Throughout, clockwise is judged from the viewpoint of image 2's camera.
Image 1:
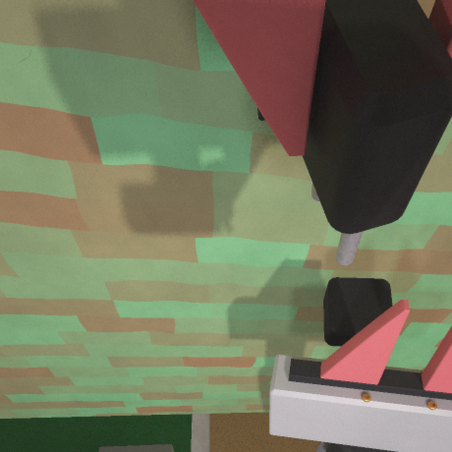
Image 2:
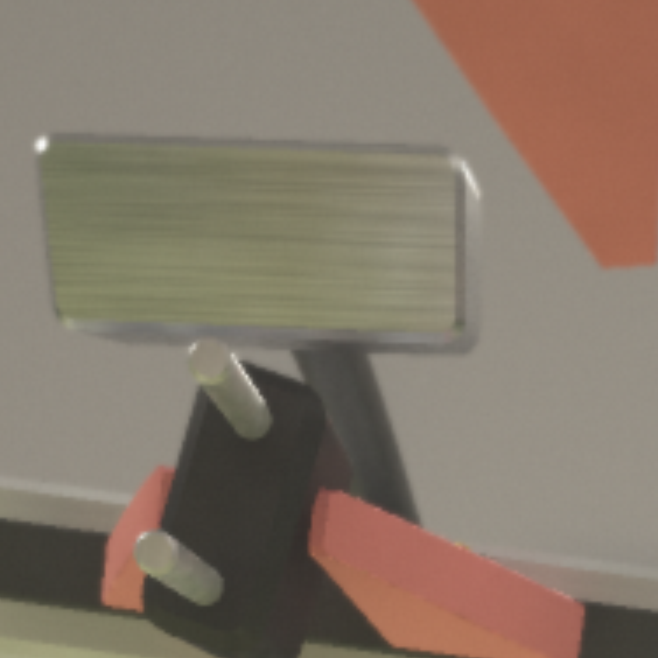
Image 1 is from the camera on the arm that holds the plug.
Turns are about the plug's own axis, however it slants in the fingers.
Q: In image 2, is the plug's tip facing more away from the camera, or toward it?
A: toward
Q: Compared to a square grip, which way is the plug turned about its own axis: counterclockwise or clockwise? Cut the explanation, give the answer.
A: clockwise
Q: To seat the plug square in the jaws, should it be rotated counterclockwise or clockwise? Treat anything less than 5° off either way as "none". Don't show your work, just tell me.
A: counterclockwise
